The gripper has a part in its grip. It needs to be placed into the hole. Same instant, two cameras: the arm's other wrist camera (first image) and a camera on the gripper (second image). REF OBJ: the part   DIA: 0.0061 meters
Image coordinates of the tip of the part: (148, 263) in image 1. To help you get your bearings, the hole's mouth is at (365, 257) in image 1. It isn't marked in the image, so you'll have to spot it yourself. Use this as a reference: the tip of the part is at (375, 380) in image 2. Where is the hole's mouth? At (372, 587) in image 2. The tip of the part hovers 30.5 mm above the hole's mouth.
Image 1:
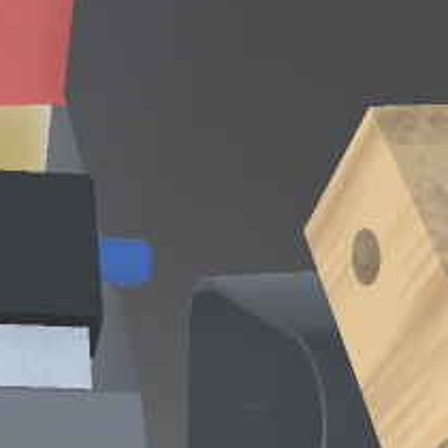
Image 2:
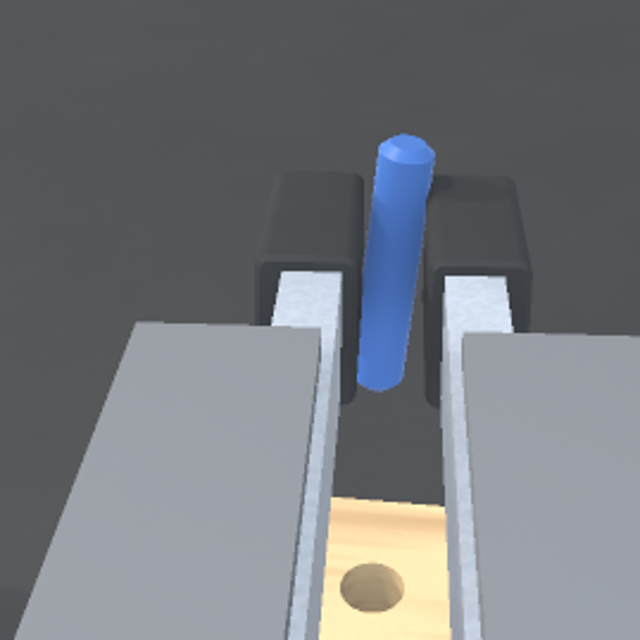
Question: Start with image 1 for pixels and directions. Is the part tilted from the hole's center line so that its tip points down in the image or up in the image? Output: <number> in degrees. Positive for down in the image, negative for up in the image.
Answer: 6
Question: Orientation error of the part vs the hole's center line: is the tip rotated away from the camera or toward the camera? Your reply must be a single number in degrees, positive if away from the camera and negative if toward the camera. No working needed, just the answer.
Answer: 2
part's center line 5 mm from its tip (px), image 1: (112, 261)
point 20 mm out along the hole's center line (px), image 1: (225, 264)
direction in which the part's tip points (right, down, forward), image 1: [0.98, 0.06, 0.17]
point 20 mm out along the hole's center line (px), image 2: (374, 458)
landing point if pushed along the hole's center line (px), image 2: (372, 582)
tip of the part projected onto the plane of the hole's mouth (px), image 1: (363, 252)
